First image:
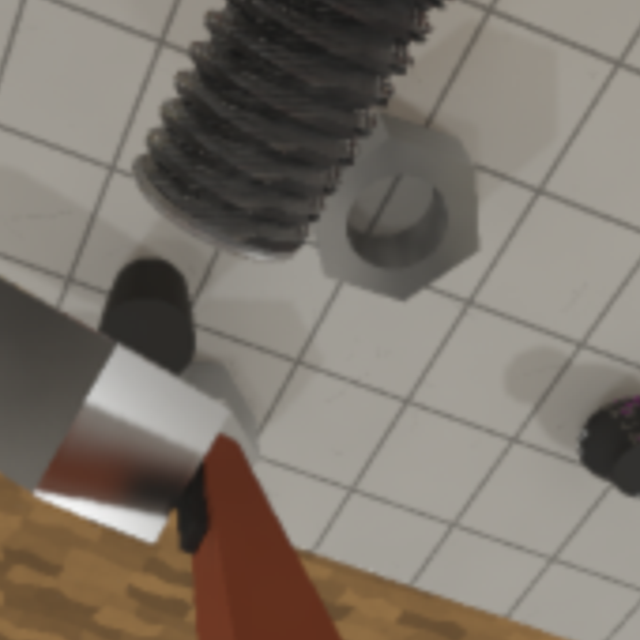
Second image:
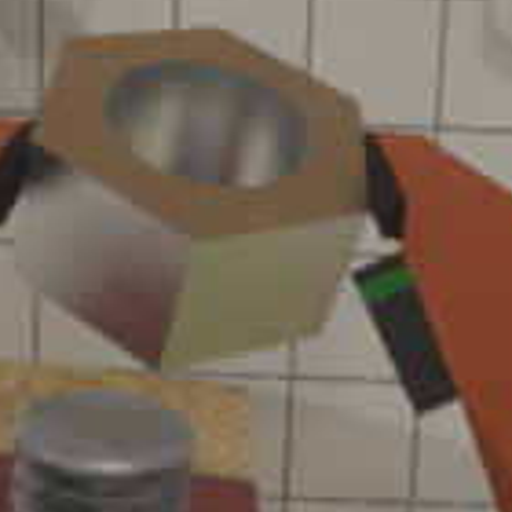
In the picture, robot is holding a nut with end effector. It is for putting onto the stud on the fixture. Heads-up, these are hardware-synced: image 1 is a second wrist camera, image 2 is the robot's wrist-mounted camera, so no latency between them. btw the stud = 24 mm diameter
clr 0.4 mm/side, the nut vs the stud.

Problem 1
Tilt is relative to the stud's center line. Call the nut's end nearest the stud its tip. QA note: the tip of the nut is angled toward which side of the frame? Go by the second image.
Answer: Left
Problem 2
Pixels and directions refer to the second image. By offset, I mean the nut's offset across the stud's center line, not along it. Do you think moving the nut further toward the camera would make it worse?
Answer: No
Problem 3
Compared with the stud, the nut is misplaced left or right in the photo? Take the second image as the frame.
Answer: Right
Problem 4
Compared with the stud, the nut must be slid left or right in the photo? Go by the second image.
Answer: Left
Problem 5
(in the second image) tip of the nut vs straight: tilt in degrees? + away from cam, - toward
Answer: +27°
